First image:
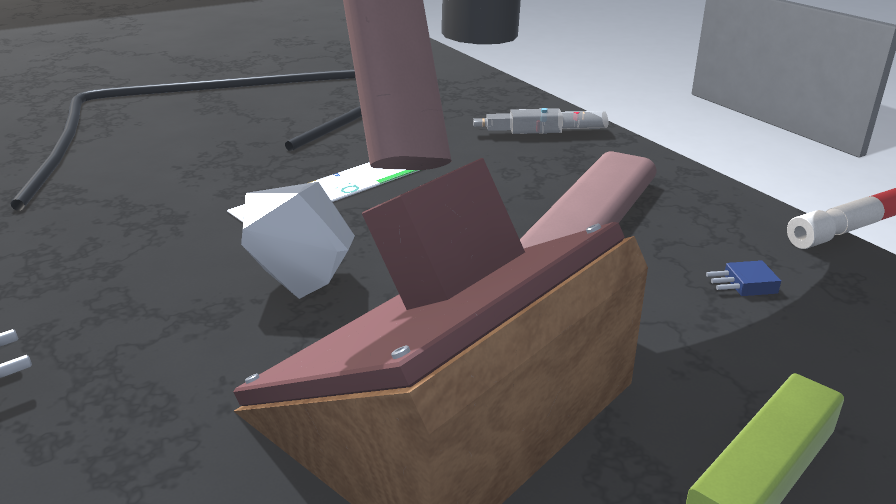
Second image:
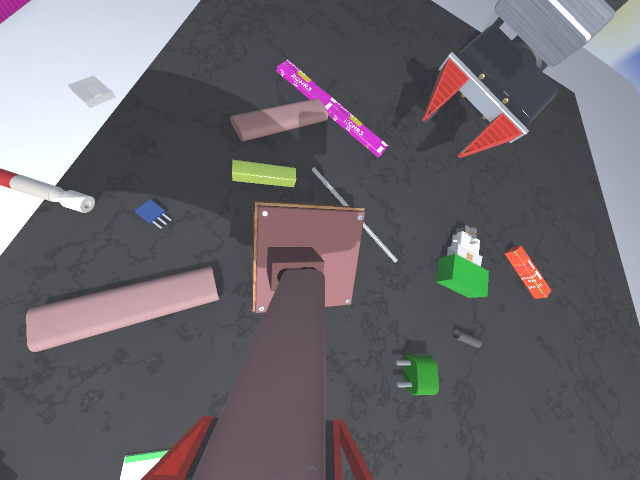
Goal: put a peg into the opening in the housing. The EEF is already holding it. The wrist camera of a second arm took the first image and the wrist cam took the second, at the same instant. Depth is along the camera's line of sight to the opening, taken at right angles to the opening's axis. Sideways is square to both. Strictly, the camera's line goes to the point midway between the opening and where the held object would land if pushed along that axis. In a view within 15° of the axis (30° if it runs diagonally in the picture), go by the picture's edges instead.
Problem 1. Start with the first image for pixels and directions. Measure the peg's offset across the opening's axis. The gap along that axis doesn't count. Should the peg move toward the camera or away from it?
away

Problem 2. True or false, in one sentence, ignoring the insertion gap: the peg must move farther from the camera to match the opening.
True, it must move farther from the camera.

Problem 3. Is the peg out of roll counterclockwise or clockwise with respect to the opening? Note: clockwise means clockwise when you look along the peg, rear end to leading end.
counterclockwise

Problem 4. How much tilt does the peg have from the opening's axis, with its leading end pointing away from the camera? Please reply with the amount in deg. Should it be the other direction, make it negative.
-12.1

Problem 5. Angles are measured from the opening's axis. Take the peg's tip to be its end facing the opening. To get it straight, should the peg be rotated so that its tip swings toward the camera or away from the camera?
Away from the camera

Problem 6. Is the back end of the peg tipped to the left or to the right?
right
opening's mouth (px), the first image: (423, 184)
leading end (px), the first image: (411, 163)
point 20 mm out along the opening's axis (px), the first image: (397, 128)
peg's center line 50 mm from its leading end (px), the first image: (387, 18)
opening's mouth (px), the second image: (298, 276)
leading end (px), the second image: (303, 278)
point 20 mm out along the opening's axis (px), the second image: (304, 289)
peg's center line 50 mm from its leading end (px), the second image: (294, 321)
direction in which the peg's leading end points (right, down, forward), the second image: [0.02, -0.26, 0.97]
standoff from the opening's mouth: 7.7 mm
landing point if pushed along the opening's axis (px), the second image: (300, 274)
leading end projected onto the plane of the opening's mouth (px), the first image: (421, 185)

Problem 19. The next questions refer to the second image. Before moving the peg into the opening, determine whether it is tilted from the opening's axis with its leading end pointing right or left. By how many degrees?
right, 16.2°

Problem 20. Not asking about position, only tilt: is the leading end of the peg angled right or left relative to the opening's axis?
right
